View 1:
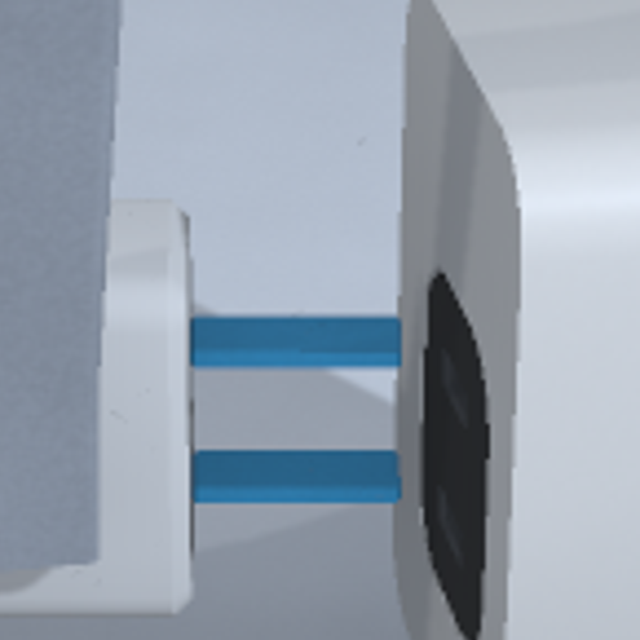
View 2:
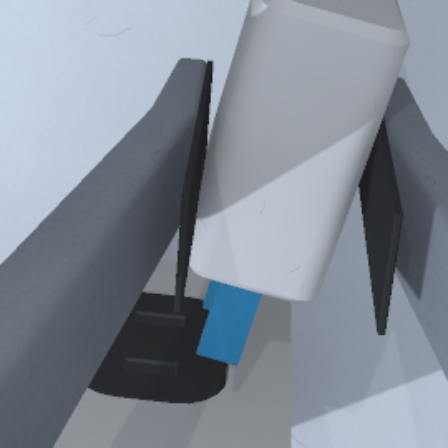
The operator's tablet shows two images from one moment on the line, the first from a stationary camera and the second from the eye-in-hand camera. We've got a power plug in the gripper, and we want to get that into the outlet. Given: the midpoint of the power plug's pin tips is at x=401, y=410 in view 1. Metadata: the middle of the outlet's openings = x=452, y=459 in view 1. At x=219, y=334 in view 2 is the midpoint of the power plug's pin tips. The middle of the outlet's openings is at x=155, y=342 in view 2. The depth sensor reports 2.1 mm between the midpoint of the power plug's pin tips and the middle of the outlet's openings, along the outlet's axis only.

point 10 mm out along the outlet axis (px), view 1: x=331, y=469
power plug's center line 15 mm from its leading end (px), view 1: x=218, y=409
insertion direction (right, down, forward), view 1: [0.96, -0.10, 0.25]
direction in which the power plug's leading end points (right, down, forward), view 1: [1.00, 0.00, 0.08]
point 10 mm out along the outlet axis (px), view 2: x=159, y=285
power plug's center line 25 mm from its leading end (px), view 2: x=265, y=194
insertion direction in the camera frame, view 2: [-0.06, 0.93, 0.36]
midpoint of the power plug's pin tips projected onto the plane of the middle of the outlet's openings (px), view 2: x=218, y=346
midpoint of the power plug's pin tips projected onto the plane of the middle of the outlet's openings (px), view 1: x=426, y=408

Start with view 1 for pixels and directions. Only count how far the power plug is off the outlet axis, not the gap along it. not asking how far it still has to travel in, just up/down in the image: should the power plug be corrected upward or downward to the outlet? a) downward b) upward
a

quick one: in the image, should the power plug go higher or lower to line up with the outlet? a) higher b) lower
b

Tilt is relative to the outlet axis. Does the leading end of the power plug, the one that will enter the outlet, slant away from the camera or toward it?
toward

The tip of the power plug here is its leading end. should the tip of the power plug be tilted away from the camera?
yes

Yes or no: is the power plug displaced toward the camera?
No

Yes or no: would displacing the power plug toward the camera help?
Yes

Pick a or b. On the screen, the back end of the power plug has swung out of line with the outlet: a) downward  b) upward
b
